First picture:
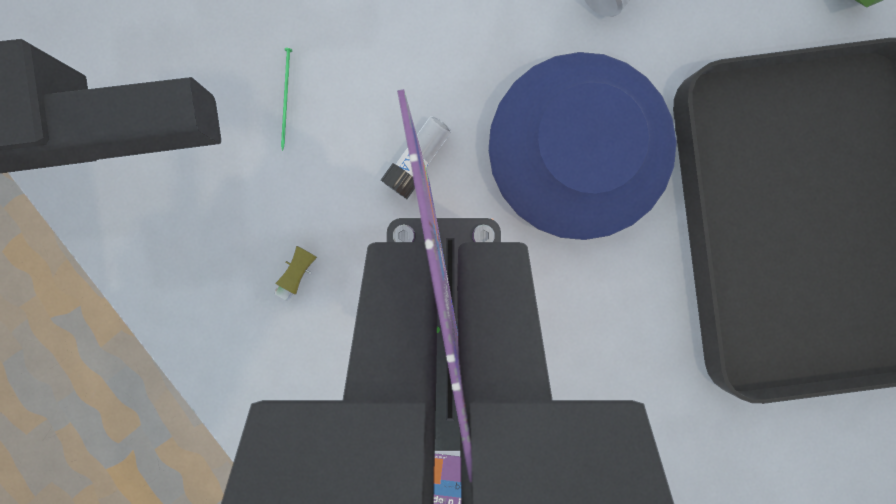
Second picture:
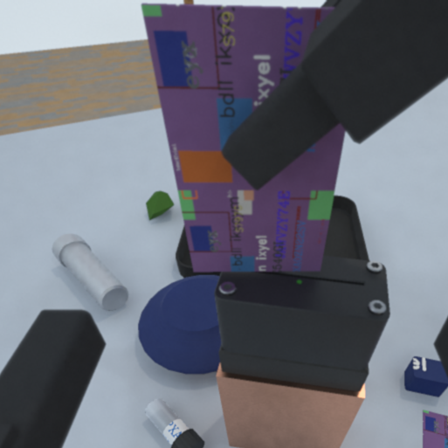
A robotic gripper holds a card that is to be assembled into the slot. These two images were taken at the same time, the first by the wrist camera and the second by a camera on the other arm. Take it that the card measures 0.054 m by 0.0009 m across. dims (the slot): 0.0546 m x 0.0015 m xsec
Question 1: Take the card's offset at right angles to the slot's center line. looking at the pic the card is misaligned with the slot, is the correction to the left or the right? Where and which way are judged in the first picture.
to the right
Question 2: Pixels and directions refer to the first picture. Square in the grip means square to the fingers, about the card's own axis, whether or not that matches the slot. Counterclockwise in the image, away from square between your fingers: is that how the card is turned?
Yes
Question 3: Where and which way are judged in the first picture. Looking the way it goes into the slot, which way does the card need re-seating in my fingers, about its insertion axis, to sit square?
Clockwise
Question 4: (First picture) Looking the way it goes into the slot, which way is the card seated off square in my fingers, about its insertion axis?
Counterclockwise
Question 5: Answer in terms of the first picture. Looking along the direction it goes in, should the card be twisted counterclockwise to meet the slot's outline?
No.
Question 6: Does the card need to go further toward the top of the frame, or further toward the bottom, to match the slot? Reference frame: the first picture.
Further toward the bottom
